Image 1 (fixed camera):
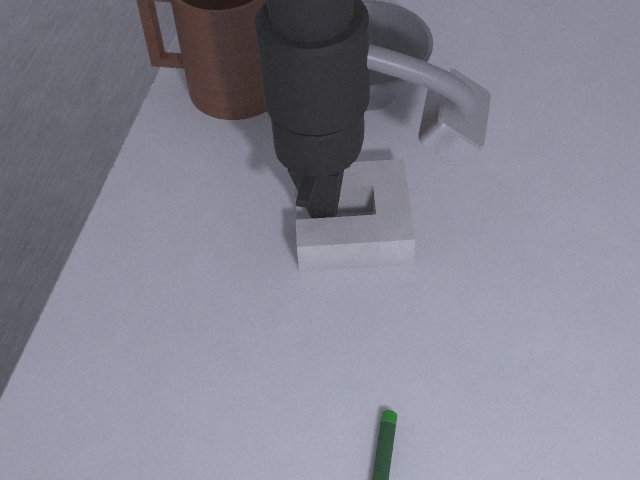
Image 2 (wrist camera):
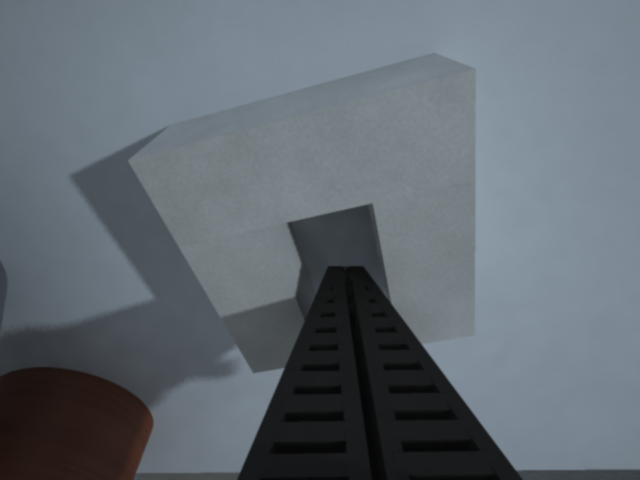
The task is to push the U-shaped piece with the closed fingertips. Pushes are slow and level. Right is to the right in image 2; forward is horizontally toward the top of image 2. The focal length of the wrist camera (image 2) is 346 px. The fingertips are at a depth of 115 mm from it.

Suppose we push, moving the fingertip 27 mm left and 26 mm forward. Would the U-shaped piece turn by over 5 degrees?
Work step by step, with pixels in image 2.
The push goes from [344, 284] to [255, 216].
In image 2, it goes mostly left.
The center of mass is at [328, 224].
The push's line passes below the center of mass.
Pushing left, below the center of mass, turns it clockwise.
Answer: Yes.

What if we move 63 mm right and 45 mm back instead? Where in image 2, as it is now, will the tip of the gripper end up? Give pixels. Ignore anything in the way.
[495, 367]

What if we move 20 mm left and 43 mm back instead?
[290, 366]

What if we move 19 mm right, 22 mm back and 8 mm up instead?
[398, 345]

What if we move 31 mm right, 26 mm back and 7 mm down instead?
[420, 323]
